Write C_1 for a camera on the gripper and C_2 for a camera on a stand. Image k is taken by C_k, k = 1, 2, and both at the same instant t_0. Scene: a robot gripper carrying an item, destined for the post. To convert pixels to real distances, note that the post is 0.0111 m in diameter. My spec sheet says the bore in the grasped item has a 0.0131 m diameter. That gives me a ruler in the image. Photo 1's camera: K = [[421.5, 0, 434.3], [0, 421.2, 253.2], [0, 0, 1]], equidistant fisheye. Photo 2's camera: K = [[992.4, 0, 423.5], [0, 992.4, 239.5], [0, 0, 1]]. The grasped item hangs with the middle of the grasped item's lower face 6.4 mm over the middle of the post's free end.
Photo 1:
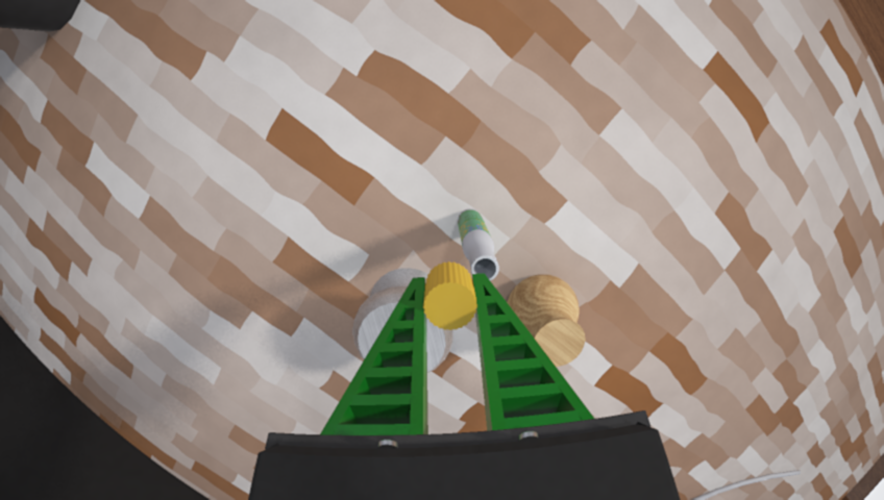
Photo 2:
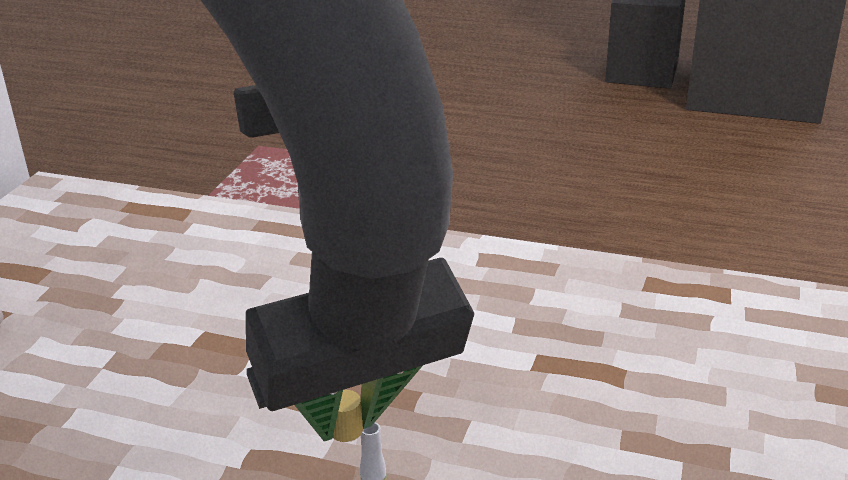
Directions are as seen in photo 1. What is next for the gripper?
Move the item 14.8 mm right and 0.9 mm toward the camera. Then push it straight on.
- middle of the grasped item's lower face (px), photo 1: (449, 283)
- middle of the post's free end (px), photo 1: (485, 269)
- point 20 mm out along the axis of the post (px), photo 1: (490, 288)
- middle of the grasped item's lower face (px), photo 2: (346, 430)
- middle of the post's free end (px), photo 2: (370, 428)
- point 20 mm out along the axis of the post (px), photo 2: (368, 400)
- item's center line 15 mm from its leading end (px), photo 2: (344, 409)
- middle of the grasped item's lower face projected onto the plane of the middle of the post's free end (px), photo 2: (347, 439)
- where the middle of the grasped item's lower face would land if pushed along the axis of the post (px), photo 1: (448, 277)
